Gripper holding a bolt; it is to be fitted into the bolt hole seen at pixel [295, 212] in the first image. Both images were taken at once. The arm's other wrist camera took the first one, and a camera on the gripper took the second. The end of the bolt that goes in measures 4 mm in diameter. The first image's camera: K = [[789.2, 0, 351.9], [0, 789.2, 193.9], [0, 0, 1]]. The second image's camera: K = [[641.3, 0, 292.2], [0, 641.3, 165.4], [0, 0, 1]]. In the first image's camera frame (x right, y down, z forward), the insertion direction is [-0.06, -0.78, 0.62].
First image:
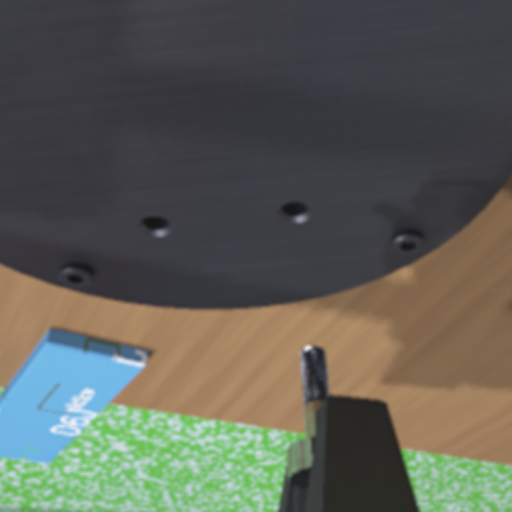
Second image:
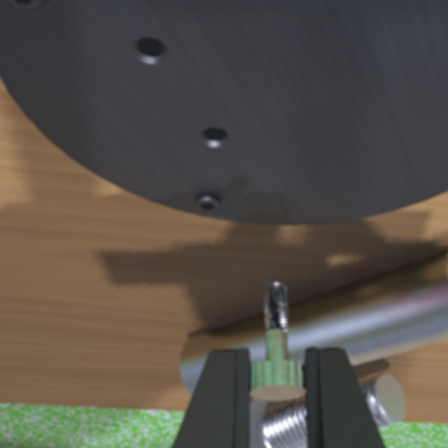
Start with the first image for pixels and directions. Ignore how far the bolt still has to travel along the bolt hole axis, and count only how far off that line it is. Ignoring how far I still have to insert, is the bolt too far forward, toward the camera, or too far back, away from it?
It's too far forward.
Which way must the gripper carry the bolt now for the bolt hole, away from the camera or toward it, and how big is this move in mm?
Away from the camera, 13 mm.
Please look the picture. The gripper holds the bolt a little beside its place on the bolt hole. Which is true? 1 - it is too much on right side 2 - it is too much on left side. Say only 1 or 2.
1
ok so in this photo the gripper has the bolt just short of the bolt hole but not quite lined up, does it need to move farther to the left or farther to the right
farther to the left
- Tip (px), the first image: [313, 351]
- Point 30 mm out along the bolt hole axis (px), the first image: [297, 354]
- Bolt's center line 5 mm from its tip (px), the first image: [315, 382]
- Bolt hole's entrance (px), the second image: [214, 137]
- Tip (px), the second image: [275, 286]
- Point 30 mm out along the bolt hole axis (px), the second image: [206, 260]
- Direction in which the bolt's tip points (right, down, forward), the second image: [-0.04, -0.82, 0.57]
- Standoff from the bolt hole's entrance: 36 mm
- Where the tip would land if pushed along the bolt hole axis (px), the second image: [274, 134]
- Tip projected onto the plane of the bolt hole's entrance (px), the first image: [307, 168]
